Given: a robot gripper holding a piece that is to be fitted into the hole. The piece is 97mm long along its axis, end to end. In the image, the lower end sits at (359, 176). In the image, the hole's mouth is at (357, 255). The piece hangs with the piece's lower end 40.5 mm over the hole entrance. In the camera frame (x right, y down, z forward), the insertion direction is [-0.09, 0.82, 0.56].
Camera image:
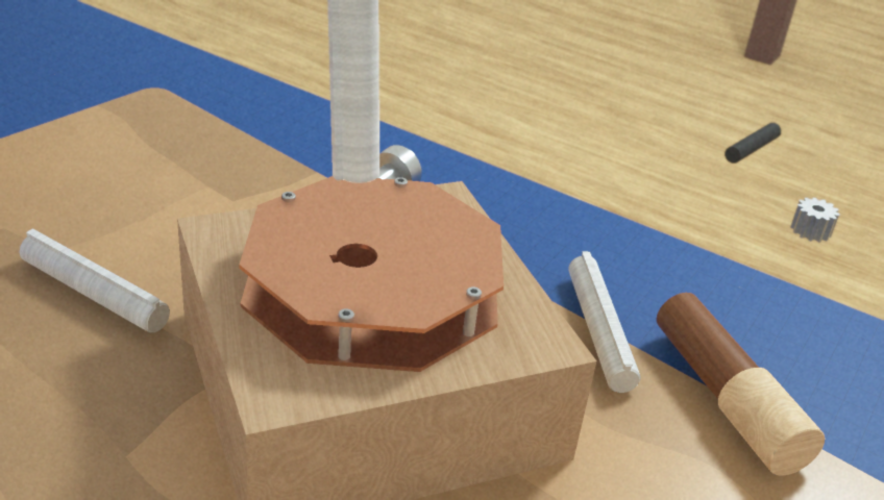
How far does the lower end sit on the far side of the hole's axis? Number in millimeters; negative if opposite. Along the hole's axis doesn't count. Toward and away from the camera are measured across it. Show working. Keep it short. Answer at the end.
Lower end at (359, 176), hole at (357, 255)
Gap along the axis ≈ 40.5 mm
Pushed straight in, it lands at (355, 255)
Its miss has a component of 0.1 px to the near side
Scale that way ≈ 1.33 px/mm
Offset = 0.1 / 1.33 = 0.1 mm
=> -0.1

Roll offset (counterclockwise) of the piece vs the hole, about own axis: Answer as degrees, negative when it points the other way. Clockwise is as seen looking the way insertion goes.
2

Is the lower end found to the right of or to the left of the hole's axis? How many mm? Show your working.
Lower end at (359, 176), hole at (357, 255)
Gap along the axis ≈ 40.5 mm
Pushed straight in, it lands at (355, 255)
Its miss has a component of 1.4 px left
Scale that way ≈ 2.28 px/mm
Offset = 1.4 / 2.28 = 0.6 mm
=> 0.6 mm left

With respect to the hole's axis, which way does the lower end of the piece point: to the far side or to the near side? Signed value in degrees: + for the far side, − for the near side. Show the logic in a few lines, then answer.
If it were straight, the piece would be seen about 59° from end-on
It's seen about 68° from end-on
Its upper end leans 68 - 59 = 9° to the far side, so its lower end points to the near side
=> -9
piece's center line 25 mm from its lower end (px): (358, 119)
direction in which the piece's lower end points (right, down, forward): [-0.02, 0.90, 0.44]
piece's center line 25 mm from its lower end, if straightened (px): (362, 123)
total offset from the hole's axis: 0.6 mm
